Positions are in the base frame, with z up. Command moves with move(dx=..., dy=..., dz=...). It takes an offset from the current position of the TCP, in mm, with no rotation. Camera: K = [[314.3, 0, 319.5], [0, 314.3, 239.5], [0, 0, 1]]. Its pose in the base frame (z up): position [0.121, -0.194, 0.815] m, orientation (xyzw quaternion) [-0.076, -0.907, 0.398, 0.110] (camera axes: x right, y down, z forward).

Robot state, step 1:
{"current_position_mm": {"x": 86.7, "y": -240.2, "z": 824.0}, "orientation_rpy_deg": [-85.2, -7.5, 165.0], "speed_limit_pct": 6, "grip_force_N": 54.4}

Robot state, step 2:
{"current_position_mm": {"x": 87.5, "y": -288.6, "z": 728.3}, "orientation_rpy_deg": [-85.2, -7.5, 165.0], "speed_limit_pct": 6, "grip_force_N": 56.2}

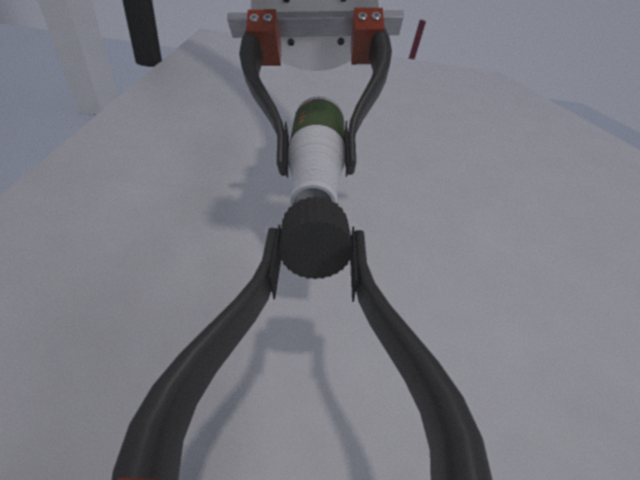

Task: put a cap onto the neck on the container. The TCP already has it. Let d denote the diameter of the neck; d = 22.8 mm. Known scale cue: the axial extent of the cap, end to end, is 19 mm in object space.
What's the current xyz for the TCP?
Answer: {"x": 87.5, "y": -288.6, "z": 728.3}

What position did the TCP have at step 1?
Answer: {"x": 86.7, "y": -240.2, "z": 824.0}

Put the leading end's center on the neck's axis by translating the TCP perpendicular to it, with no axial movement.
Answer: move(dx=1.2, dy=-0.5, dz=-2.4)
